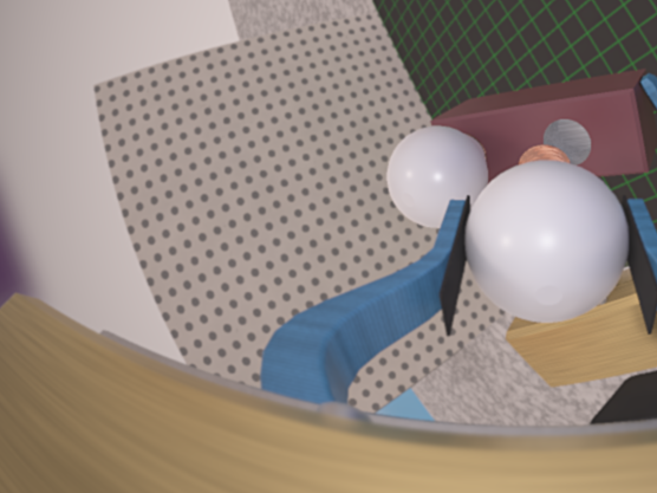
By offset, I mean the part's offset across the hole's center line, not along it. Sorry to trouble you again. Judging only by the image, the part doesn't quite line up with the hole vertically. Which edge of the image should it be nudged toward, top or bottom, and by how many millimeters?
Bottom, 1.1 mm

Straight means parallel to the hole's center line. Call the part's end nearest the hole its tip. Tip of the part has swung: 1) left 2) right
1

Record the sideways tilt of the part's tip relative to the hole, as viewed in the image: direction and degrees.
Left, 21.1°
